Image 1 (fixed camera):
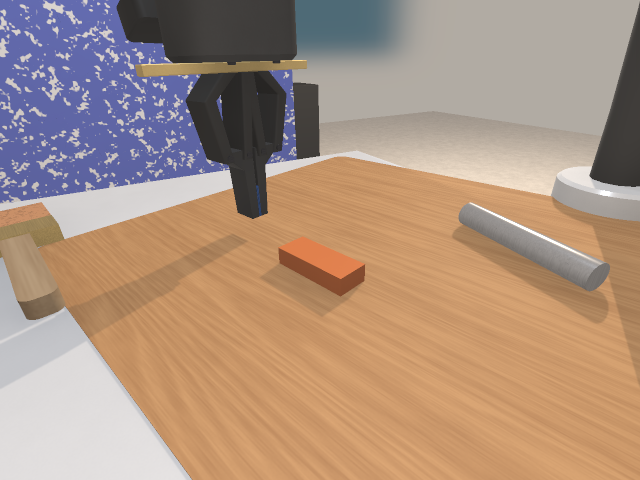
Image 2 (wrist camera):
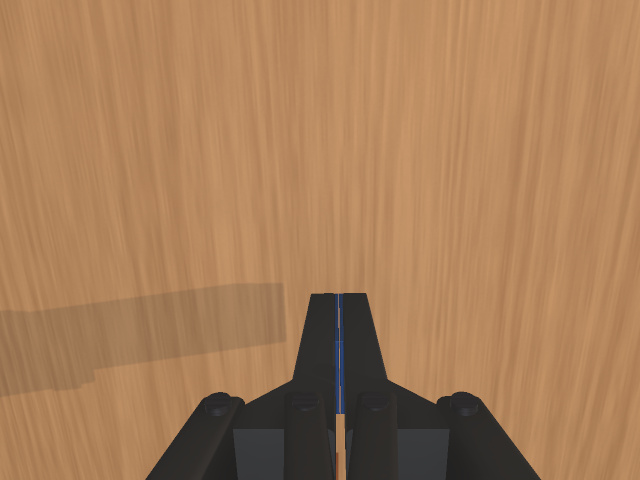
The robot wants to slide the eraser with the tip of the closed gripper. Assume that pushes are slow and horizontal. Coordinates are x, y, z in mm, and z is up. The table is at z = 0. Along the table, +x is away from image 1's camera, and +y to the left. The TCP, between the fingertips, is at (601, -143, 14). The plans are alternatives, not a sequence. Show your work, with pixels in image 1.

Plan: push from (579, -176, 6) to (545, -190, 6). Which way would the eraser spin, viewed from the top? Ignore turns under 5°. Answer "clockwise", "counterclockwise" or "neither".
Center of mass: (319, 263)
Path: (294, 234) to (313, 256)
The line of the push goes through the center of mass.
That leaves almost no lever to turn it.
Answer: neither

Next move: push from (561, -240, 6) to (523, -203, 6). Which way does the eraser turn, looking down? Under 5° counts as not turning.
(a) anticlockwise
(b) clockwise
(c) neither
Center of mass: (319, 263)
Path: (387, 243) to (333, 274)
Looking along the push, its line passes 15 mm left of the center of mass.
Pushing on the left turns it clockwise.
Answer: b

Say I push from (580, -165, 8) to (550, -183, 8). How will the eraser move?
Center of mass: (319, 263)
Path: (279, 231) to (301, 251)
Looking along the push, its line passes 3 mm right of the center of mass.
That leaves almost no lever to turn it.
Answer: It slides along with almost no turn.

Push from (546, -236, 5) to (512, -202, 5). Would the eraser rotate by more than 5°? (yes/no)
Center of mass: (319, 263)
Path: (383, 255) to (333, 287)
Looking along the push, its line passes 23 mm left of the center of mass.
Pushing on the left turns it clockwise.
Answer: yes

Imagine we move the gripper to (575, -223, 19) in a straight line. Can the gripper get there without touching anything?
Path of the gripper's tip: (252, 212) to (359, 218)
Height above the table: 14 mm to 19 mm
Nothing is in the way.
Answer: Yes

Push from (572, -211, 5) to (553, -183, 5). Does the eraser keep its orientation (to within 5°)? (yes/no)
Center of mass: (319, 263)
Path: (342, 238) to (303, 252)
Looking along the push, its line passes 19 mm right of the center of mass.
Pushing on the right turns it counterclockwise.
Answer: no
